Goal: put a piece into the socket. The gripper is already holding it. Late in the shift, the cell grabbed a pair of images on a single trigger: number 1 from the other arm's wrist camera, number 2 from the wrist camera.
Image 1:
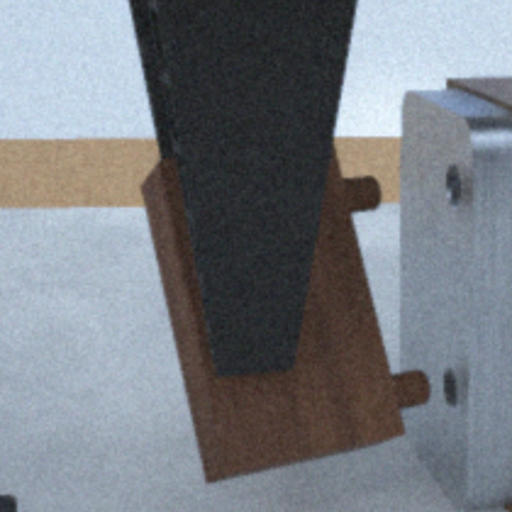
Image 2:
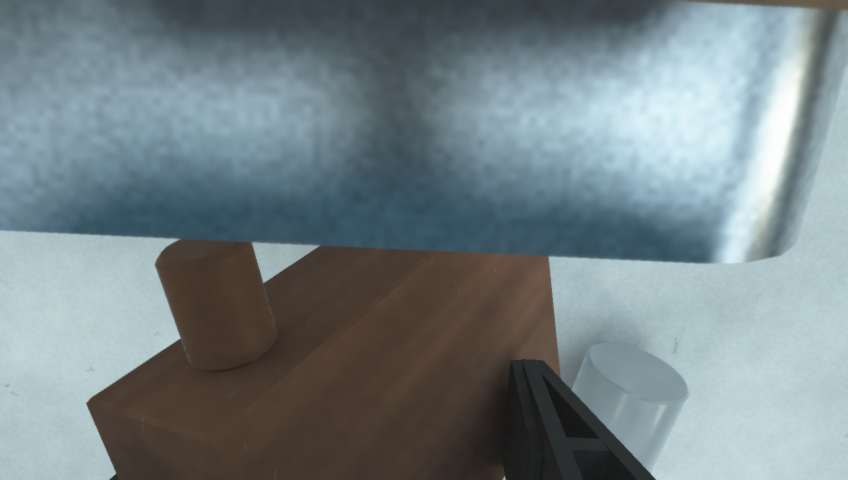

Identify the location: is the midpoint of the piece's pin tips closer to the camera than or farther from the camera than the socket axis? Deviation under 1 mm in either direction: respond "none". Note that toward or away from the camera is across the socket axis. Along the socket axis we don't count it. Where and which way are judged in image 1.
Farther

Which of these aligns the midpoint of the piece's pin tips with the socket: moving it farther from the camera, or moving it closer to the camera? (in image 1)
Closer

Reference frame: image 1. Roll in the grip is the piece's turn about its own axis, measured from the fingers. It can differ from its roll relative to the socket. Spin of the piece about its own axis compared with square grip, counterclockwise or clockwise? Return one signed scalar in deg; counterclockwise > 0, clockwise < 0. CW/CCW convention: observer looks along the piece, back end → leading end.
+30

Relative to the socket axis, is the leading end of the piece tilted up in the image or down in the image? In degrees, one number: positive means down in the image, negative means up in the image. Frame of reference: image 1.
-4

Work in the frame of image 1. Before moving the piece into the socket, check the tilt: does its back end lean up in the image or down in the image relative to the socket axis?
Down

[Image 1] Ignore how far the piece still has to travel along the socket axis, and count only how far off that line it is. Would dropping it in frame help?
Yes

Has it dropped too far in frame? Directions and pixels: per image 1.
No

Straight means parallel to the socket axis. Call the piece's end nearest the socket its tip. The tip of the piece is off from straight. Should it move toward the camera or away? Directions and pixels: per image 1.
toward

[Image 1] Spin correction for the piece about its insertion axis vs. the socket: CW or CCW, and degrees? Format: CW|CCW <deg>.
CW 30
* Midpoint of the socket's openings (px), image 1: (451, 289)
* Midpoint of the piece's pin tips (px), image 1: (398, 288)
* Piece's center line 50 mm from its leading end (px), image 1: (183, 323)
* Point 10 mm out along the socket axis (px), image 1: (406, 293)
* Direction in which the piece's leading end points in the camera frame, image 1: [0.86, -0.14, 0.49]
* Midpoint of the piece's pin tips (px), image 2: (356, 160)
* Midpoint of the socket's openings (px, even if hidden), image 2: (513, 110)
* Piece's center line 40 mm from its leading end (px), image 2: (415, 446)
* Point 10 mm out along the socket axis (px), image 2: (504, 203)
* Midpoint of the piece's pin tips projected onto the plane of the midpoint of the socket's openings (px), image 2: (357, 95)
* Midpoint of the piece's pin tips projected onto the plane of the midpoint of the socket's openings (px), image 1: (429, 285)
